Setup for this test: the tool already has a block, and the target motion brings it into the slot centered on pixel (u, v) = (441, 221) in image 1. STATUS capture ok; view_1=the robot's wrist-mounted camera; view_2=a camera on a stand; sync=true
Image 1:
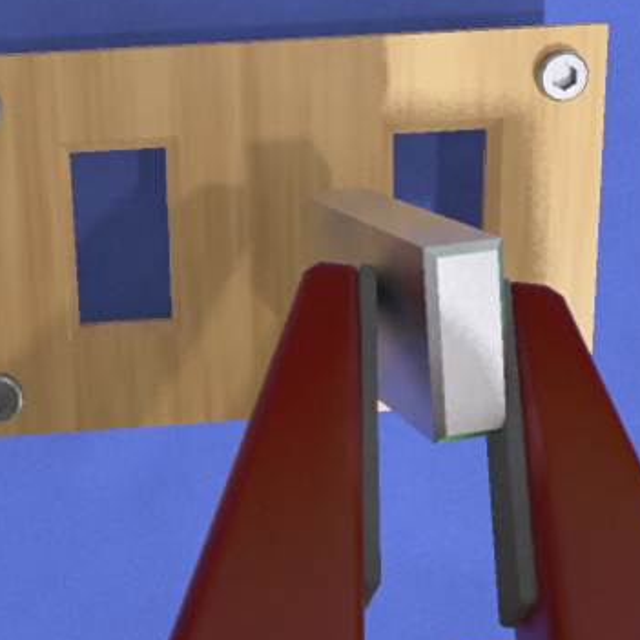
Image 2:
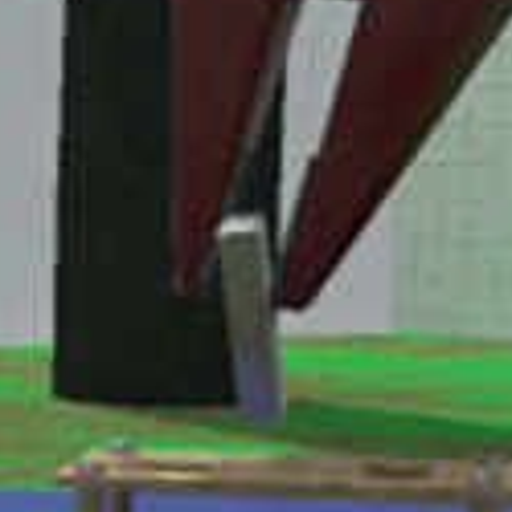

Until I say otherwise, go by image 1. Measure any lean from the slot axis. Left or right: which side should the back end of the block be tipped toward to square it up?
Left
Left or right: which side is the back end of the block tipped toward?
Right
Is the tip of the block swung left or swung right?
It's swung left.
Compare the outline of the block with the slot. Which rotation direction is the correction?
Clockwise
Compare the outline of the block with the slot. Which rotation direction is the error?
Counterclockwise
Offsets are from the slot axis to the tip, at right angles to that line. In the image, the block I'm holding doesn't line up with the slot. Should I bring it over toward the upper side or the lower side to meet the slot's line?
upper
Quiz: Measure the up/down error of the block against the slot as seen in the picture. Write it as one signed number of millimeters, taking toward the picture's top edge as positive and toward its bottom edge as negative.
-2.3 mm
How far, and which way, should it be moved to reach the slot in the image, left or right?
14.7 mm right
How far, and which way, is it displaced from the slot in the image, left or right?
14.7 mm left
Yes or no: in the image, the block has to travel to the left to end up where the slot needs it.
No
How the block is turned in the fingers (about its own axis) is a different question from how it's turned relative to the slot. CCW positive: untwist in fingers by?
-11°
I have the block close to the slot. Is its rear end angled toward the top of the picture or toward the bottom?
Top
